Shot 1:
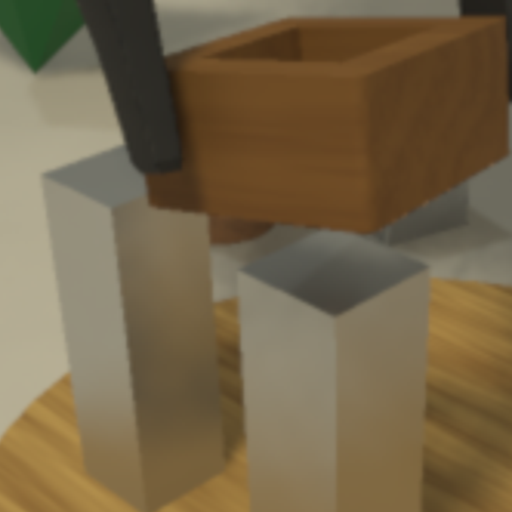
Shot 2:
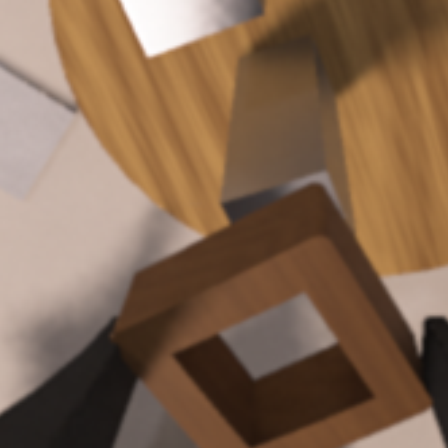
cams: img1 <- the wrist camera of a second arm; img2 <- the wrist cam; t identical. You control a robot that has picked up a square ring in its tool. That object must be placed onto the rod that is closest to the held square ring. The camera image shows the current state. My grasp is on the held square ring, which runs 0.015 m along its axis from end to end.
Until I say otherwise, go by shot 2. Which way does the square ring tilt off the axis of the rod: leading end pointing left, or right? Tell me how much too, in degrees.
right, 1°

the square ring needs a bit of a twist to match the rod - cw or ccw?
cw

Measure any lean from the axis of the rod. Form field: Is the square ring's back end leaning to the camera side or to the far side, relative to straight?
The back end leans 10° to the camera side.

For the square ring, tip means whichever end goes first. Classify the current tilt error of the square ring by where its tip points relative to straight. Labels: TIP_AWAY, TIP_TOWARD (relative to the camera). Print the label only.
TIP_AWAY

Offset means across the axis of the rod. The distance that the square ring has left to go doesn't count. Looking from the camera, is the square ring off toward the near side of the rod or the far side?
Far side

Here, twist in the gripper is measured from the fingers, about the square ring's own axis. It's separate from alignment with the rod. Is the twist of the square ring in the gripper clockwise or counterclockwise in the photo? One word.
counterclockwise

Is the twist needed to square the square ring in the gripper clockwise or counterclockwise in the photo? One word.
clockwise
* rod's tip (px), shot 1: [333, 268]
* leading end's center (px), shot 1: [331, 180]
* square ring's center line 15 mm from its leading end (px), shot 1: [319, 45]
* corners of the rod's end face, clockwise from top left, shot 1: [236, 269], [332, 224], [431, 266], [335, 317]
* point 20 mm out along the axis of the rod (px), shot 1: [332, 111]
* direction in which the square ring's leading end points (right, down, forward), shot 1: [0.11, 0.90, 0.42]
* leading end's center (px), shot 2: [277, 310]
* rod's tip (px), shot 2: [291, 230]
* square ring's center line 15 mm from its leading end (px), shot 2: [275, 376]
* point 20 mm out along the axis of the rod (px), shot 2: [293, 321]
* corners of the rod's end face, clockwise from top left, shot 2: [219, 203], [326, 170], [359, 254], [259, 282]
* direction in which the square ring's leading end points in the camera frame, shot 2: [0.03, -0.31, 0.95]
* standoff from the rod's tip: 13.6 mm
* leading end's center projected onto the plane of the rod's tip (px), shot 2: [277, 250]
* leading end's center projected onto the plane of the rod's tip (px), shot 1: [332, 286]

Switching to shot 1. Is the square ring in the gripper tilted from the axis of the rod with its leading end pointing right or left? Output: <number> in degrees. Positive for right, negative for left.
5
